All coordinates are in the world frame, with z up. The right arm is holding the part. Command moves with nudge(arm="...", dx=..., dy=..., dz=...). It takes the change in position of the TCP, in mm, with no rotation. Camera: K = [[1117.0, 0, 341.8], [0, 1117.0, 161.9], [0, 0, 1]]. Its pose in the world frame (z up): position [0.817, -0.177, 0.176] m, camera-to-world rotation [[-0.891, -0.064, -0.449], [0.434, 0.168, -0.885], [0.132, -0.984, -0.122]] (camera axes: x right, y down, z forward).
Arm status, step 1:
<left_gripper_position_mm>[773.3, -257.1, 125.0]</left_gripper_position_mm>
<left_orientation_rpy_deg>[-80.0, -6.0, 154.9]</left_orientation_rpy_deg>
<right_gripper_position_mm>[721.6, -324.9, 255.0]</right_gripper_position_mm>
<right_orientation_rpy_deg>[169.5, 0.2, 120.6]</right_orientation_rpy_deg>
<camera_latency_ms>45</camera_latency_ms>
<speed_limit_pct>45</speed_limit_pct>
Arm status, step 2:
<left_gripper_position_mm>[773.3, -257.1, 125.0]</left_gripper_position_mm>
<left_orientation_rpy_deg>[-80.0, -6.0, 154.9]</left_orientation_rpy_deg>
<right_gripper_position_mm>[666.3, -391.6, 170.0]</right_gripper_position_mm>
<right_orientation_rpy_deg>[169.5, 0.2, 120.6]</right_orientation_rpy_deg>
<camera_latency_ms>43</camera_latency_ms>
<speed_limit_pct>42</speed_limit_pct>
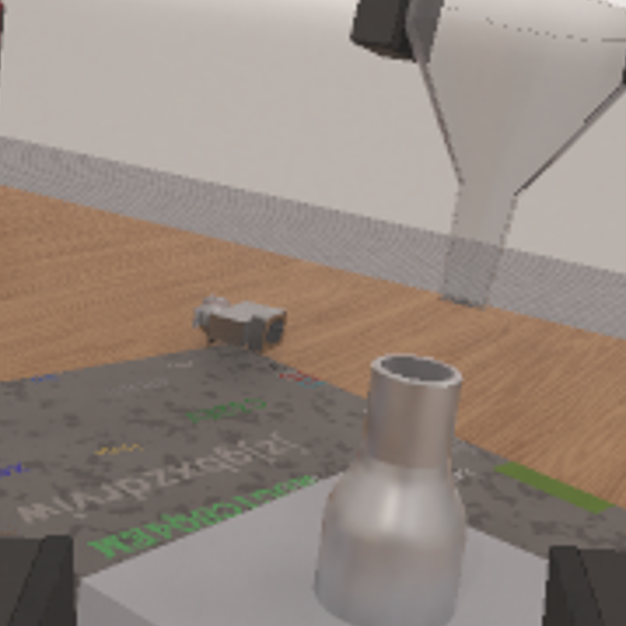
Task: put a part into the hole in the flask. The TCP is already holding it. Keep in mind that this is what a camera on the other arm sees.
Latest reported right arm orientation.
[169.5, 0.2, 120.6]
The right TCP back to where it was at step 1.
nudge(arm="right", dx=55.3, dy=66.7, dz=85.0)
